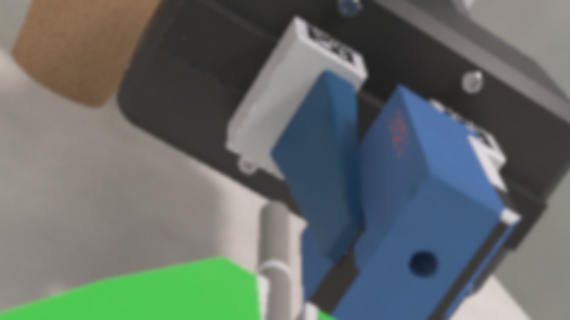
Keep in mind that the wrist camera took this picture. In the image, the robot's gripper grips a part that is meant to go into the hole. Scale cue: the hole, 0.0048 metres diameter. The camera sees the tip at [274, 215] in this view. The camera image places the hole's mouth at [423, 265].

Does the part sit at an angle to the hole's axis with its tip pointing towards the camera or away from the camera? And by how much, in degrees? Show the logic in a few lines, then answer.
If it were straight, the part would be seen about 22° from end-on
It's seen about 22° from end-on
Its rear end leans 22 - 22 = 0°
Final answer: 0°
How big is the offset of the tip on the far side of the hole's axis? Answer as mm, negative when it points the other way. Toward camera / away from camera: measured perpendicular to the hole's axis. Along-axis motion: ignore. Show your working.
Tip at [274, 215], hole at [423, 265]
Gap along the axis ≈ 10.4 mm
Pushed straight in, it lands at [274, 189]
Its miss has a component of 96.4 px towards the camera
Scale that way ≈ 5.92 px/mm
Offset = 96.4 / 5.92 = 16.3 mm
Final answer: -16.3
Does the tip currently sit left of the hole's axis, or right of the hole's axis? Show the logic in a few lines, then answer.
Tip at [274, 215], hole at [423, 265]
Gap along the axis ≈ 10.4 mm
Pushed straight in, it lands at [274, 189]
Its miss has a component of 135.9 px left
Scale that way ≈ 6.43 px/mm
Offset = 135.9 / 6.43 = 21.1 mm
Final answer: left
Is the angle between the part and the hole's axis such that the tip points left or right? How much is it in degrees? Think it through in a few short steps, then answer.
Tip at [274, 215]
30 mm back along its center line: [272, 309]
If it were straight, that would be at [272, 309]
The difference has a component of 0.0 px right
At about 8.35 px/mm, that's 0.0 / 8.35 = 0.0 mm
Its rear end leans asin(0.0 / 30) = 0° that way
Final answer: 0°
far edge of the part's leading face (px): [276, 229]
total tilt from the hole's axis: 0°
